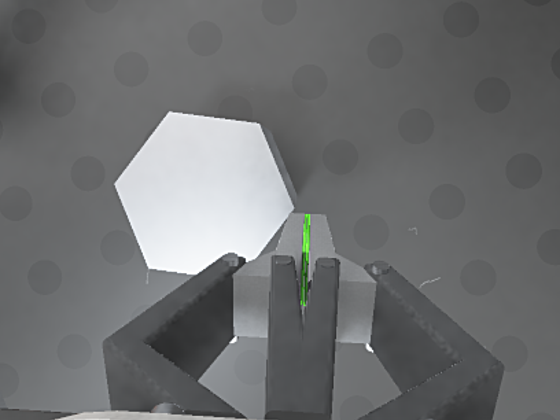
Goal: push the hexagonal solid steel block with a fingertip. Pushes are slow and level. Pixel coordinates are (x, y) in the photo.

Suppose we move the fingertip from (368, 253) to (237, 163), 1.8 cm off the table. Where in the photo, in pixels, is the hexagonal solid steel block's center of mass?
(217, 191)

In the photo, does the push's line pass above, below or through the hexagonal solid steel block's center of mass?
Above it

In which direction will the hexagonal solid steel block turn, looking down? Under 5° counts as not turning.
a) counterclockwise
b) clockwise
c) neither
a
